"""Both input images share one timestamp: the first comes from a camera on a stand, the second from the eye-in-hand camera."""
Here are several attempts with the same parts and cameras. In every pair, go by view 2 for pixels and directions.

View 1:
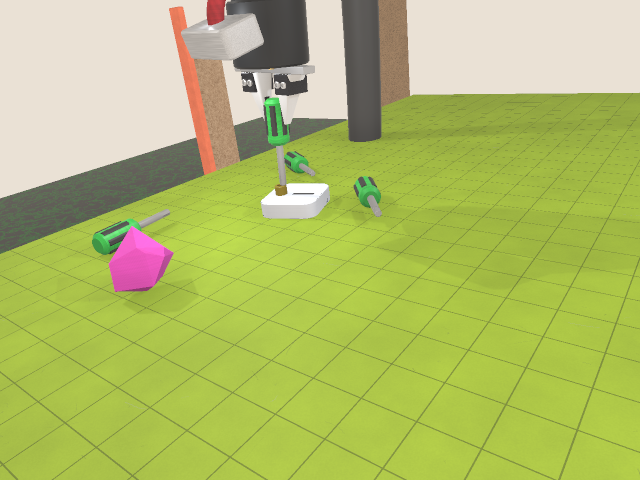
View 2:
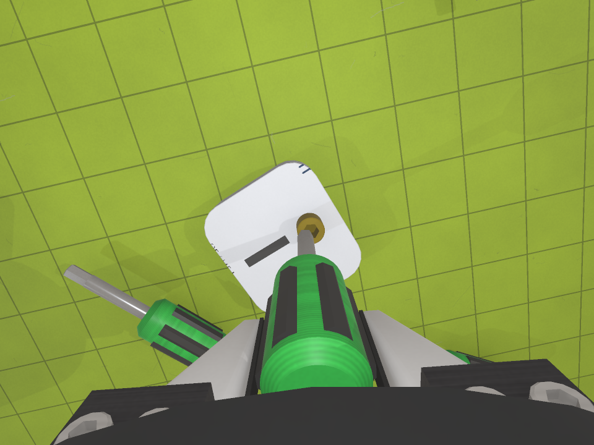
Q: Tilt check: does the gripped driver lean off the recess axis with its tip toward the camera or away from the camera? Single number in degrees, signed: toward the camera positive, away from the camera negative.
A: +1
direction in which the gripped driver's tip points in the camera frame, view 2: [0.00, -0.29, 0.96]

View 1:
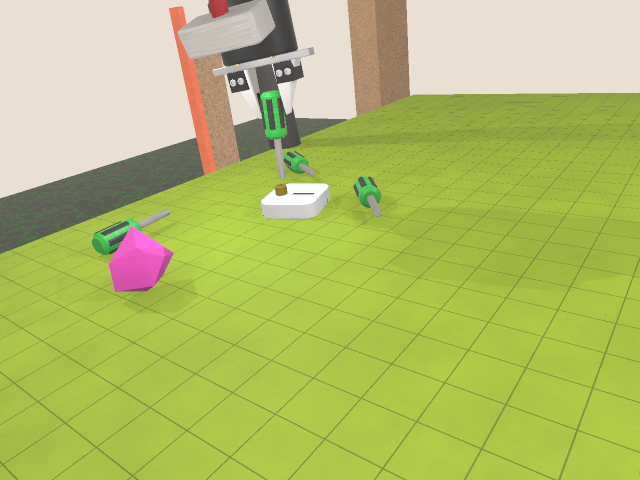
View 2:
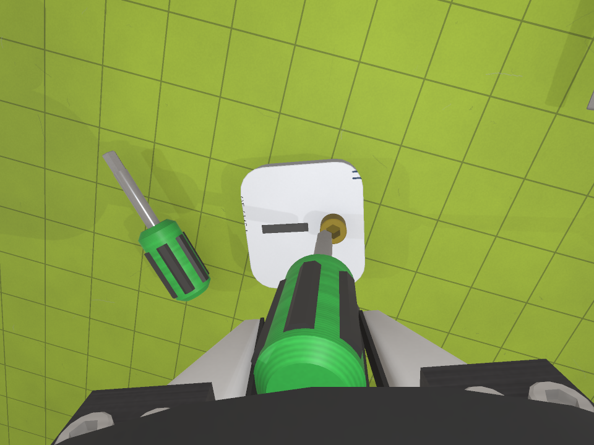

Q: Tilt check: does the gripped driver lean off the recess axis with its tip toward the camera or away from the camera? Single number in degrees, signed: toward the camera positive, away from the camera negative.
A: 0
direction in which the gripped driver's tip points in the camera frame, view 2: [0.12, -0.29, 0.95]

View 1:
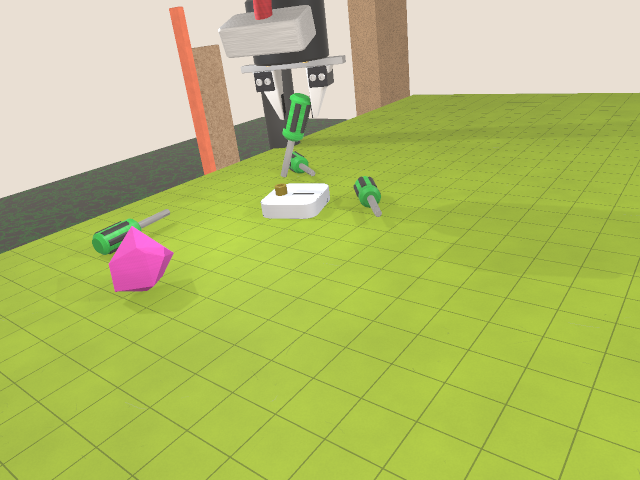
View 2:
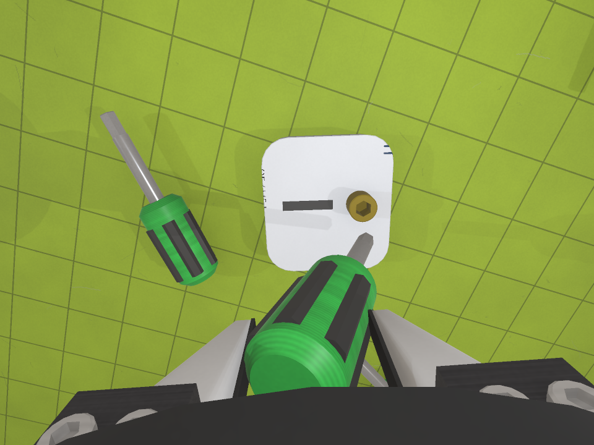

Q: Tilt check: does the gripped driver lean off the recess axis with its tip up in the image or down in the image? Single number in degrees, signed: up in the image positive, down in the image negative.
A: 0
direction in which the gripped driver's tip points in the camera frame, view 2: [0.37, -0.27, 0.89]

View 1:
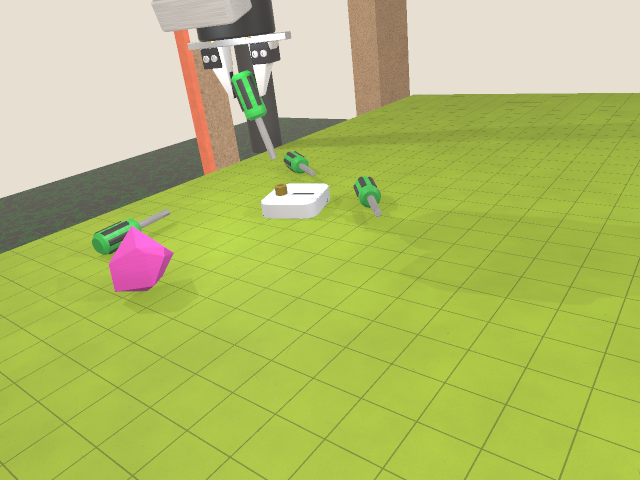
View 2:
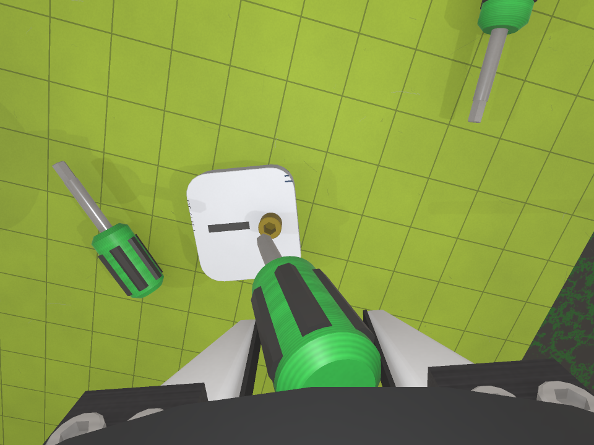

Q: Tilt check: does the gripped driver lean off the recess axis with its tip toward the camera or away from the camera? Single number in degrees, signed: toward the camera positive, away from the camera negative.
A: -5
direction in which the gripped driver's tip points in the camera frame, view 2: [-0.25, -0.27, 0.93]
